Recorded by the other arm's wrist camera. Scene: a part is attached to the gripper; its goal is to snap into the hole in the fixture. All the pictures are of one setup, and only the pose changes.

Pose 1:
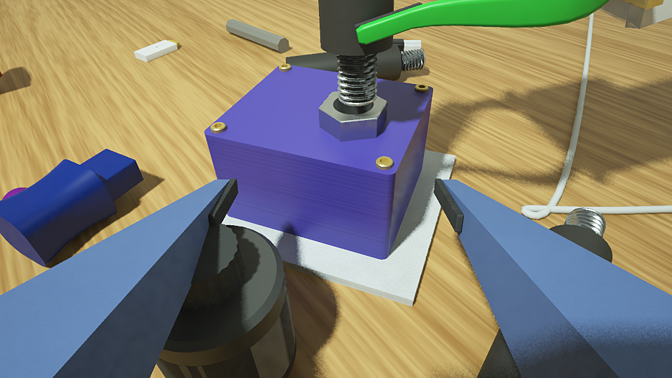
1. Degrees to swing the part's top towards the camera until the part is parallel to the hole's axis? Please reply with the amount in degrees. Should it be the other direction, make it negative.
6
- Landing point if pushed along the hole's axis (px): (357, 111)
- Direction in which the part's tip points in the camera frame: [0.04, 0.82, 0.58]
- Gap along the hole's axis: 5.7 mm

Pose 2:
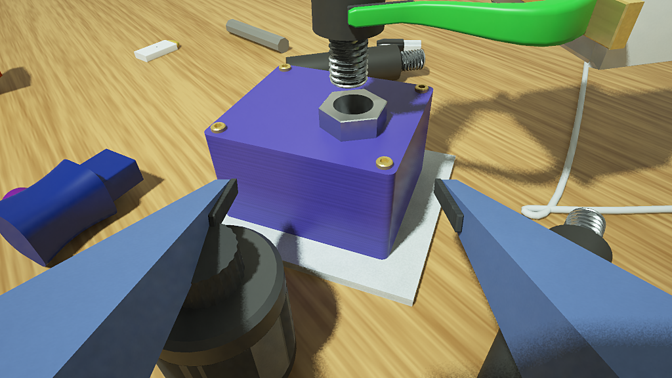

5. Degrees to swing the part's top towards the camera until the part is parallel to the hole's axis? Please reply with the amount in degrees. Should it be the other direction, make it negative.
0
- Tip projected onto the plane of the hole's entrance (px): (348, 102)
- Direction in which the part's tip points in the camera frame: [0.02, 0.76, 0.65]
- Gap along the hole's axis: 10.2 mm

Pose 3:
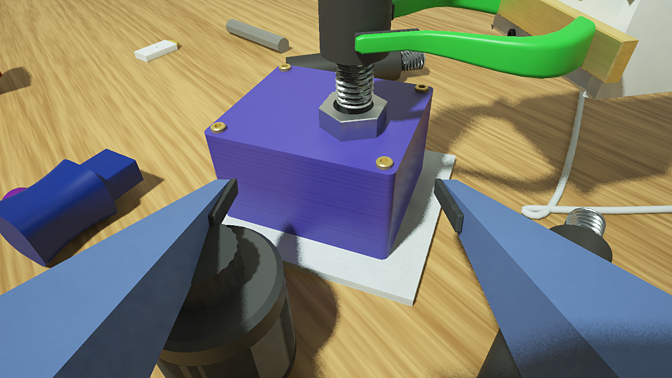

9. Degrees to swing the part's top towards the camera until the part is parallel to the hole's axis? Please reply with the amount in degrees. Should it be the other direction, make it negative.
0
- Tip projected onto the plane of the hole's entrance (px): (354, 103)
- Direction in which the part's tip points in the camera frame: [0.03, 0.76, 0.65]
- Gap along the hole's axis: 1.7 mm

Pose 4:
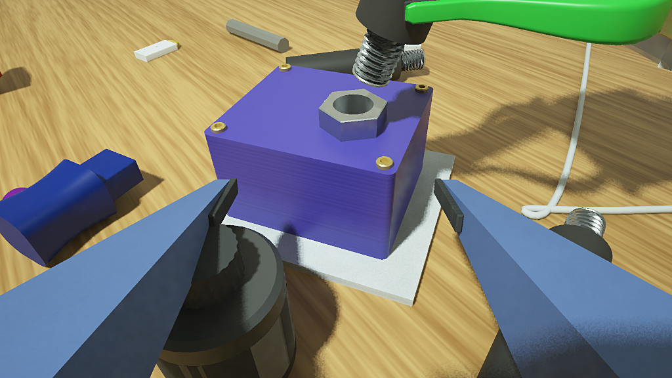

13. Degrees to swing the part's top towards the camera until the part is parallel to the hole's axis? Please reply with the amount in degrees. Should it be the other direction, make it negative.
-3
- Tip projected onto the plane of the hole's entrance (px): (369, 107)
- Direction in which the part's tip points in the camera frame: [-0.29, 0.68, 0.67]
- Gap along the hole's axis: 13.8 mm
